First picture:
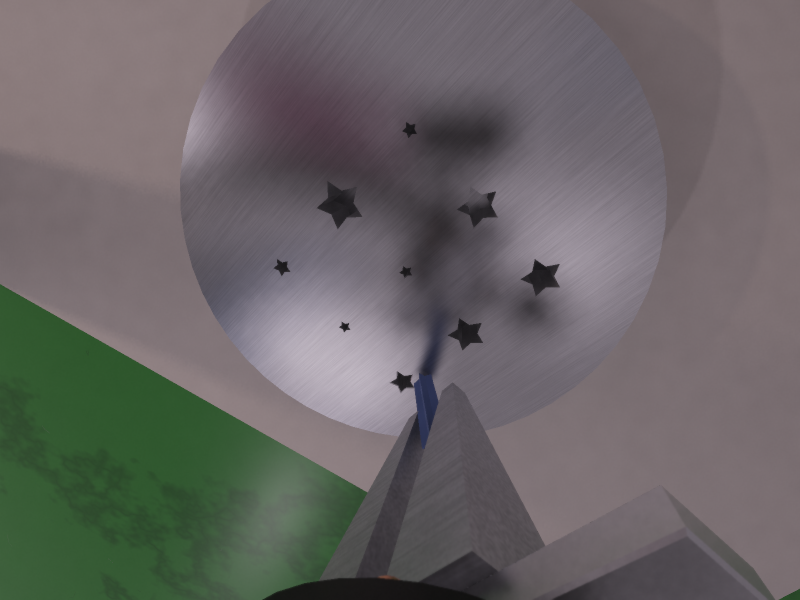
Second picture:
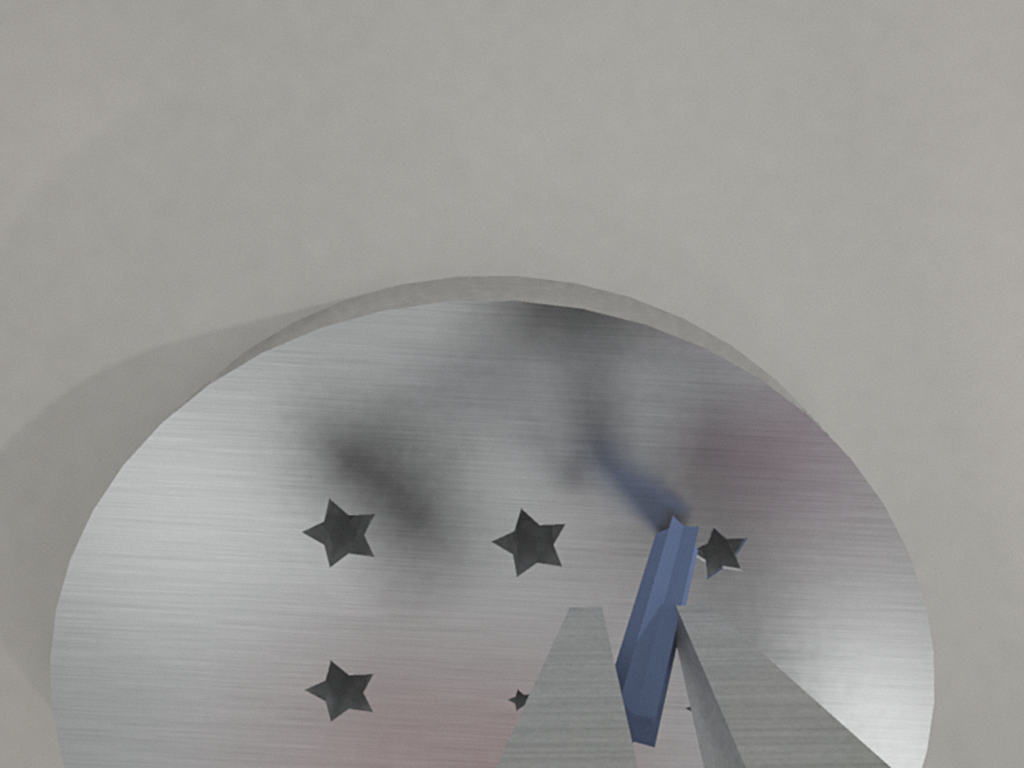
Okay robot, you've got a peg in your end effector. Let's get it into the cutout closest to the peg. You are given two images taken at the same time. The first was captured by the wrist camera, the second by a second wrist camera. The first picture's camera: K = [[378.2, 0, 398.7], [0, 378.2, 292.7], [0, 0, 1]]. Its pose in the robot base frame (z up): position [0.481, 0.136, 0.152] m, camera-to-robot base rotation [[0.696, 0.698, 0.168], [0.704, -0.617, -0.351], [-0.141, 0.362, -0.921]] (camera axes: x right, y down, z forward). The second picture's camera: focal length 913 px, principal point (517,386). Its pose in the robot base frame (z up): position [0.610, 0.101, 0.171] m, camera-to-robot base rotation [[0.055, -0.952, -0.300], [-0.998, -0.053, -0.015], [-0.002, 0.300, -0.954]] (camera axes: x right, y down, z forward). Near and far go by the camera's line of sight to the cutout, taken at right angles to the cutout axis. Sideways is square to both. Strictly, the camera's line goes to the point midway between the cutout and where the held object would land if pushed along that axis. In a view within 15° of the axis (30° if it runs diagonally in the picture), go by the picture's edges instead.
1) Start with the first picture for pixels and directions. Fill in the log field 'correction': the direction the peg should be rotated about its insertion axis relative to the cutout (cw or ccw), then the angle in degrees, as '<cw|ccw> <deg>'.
cw 4

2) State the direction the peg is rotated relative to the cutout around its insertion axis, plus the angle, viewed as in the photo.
counterclockwise, 4°

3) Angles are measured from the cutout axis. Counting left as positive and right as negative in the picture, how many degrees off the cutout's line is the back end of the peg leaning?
-6°

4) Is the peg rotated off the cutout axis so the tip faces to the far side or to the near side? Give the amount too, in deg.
16 deg to the far side

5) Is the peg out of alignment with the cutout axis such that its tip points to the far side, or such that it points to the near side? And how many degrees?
16 deg to the far side

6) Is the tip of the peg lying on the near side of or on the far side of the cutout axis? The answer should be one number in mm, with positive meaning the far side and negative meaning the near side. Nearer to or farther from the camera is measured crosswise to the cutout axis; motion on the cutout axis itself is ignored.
-4

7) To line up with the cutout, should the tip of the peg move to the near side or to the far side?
Far side
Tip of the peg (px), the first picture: (423,381)
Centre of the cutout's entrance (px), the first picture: (403,382)
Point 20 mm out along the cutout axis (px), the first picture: (395,414)
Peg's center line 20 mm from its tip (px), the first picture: (428,401)
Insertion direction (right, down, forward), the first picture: [0.14, -0.36, 0.92]
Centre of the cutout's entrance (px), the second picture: (719,553)
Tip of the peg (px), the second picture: (679,535)
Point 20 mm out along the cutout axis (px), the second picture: (745,612)
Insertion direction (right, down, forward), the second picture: [0.00, -0.30, 0.95]
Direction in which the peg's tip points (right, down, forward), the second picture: [0.29, -0.35, 0.89]
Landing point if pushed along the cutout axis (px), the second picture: (677,530)
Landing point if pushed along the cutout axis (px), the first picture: (424,378)

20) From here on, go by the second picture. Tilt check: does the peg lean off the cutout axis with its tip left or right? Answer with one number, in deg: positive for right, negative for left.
17

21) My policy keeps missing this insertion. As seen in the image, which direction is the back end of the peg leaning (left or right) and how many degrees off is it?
Left, 17 degrees
